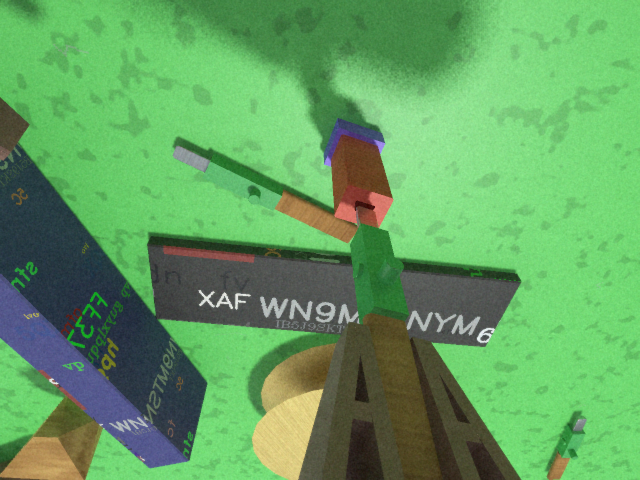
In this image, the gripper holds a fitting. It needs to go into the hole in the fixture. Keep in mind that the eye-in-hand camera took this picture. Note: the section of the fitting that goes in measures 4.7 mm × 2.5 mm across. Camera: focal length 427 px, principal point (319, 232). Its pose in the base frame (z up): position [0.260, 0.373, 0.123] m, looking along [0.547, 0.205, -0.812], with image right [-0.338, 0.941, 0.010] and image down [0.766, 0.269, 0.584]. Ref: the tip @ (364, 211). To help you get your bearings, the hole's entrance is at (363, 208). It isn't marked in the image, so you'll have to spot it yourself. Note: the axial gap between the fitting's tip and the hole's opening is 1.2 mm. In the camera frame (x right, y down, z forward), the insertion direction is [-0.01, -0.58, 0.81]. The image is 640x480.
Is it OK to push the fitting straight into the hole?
Yes. It's lined up and straight, so guide it straight in.

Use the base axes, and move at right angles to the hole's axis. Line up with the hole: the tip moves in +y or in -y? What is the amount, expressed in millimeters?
0.0 mm

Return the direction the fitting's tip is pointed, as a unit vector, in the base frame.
[0.00, 0.00, -1.00]

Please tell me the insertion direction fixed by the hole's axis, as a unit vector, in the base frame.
[0.00, 0.00, -1.00]

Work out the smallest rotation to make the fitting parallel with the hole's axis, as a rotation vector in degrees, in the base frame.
[0, 0, 0]
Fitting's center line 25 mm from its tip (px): (377, 282)
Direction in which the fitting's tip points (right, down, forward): [-0.01, -0.58, 0.81]
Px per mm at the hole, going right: 4.2
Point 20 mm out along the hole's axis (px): (373, 261)
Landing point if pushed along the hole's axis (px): (363, 208)
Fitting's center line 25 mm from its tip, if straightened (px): (376, 283)
